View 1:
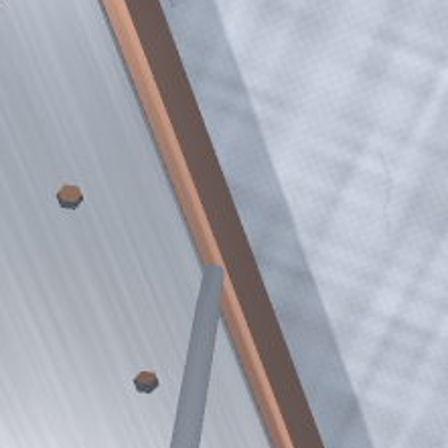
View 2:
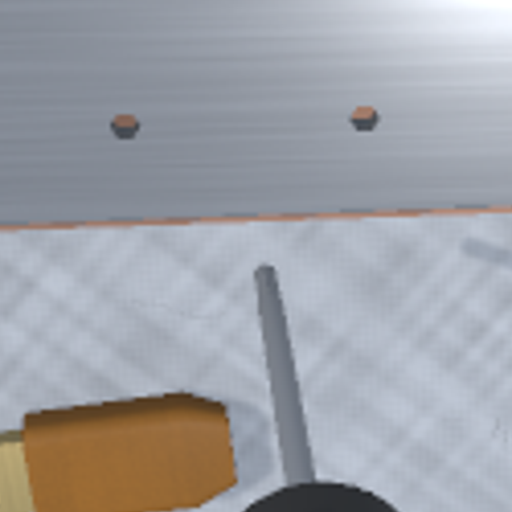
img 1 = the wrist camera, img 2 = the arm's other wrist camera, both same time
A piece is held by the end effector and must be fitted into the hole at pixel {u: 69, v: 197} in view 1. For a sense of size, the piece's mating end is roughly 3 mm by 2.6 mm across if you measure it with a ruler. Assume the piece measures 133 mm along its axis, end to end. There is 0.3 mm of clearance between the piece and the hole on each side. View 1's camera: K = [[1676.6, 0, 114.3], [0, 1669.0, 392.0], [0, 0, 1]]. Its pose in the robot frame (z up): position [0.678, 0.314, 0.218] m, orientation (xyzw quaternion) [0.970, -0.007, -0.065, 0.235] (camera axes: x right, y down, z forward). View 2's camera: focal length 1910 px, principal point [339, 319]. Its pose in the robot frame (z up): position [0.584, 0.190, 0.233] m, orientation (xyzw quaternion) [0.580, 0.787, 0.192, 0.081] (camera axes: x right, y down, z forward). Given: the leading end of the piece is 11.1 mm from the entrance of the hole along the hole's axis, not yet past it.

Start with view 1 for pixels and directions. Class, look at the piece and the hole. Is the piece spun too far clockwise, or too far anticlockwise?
clockwise
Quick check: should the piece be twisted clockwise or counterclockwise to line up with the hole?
counterclockwise
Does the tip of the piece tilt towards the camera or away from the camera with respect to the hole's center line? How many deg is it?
Towards, 2 degrees
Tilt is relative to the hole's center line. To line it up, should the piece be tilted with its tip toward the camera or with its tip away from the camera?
Tilt it 2° with its tip away from the camera.
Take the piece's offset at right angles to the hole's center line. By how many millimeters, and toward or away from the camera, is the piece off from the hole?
8.6 mm away from the camera.
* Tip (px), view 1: [213, 272]
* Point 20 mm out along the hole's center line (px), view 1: [68, 246]
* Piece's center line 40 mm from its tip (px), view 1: [190, 415]
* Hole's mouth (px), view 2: [364, 118]
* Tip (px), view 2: [265, 274]
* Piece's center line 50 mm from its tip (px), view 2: [298, 469]
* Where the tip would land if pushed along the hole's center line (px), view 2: [259, 229]
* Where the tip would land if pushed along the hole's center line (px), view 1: [208, 244]
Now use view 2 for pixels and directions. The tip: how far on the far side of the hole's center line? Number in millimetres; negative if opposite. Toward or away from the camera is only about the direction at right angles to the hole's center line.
12.7
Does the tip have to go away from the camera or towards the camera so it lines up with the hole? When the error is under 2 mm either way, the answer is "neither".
Towards
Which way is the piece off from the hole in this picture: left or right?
left
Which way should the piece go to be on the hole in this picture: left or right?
right
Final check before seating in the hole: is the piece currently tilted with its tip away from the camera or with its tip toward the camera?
It is tilted with its tip 8° away from the camera.
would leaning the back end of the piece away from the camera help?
yes
